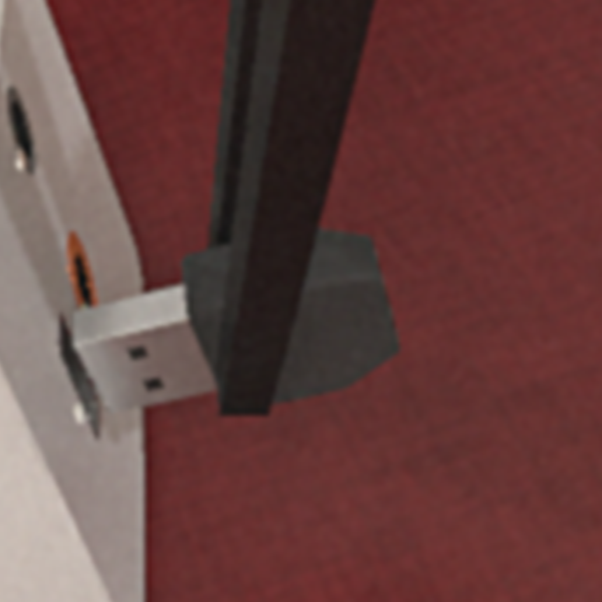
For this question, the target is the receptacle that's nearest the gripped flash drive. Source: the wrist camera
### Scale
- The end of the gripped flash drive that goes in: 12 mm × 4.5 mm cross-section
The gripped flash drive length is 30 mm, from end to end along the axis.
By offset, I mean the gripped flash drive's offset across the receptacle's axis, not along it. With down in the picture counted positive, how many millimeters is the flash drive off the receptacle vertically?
-1.1 mm

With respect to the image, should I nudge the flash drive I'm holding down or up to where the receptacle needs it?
down

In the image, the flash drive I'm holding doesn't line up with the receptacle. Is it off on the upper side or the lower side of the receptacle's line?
upper
